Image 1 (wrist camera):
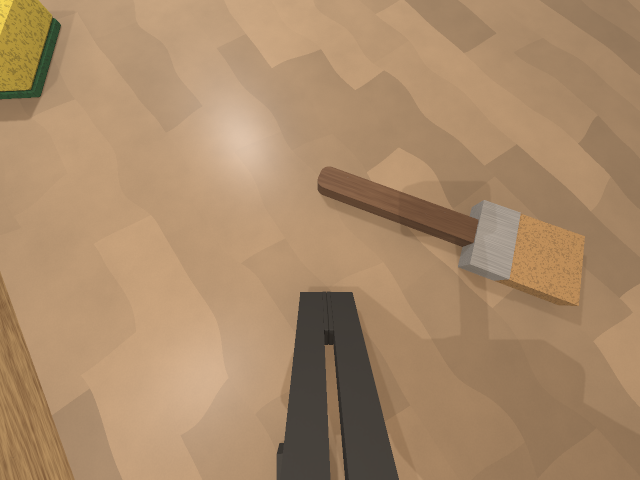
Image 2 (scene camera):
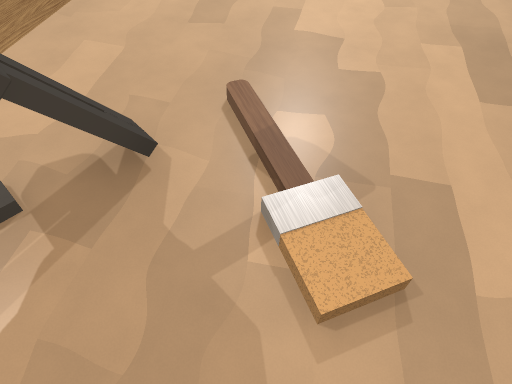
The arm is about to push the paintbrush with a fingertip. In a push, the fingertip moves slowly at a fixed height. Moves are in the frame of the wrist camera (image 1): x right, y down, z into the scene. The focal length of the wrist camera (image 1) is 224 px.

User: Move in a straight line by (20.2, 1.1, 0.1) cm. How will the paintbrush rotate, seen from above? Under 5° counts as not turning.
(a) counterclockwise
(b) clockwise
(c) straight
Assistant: c

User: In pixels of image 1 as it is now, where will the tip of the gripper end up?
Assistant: (637, 314)
